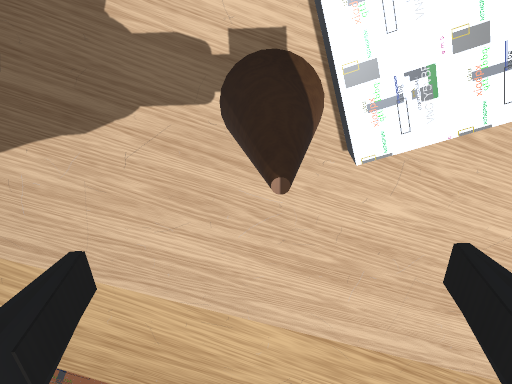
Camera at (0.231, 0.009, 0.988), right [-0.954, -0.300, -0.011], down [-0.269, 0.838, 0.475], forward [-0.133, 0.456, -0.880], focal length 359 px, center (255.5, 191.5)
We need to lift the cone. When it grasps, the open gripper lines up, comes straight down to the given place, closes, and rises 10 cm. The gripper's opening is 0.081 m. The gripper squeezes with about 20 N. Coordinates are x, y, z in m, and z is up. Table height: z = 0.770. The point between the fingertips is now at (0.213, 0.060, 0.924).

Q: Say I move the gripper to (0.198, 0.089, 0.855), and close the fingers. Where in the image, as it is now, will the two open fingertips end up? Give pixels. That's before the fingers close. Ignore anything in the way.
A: (184, 224) and (368, 220)

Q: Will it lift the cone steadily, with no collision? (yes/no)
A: no

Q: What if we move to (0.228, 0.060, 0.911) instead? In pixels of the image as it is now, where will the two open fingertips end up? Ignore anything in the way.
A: (55, 222) and (372, 214)

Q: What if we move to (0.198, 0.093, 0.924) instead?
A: (136, 371) and (431, 368)

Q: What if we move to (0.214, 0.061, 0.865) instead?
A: (153, 166) and (369, 160)
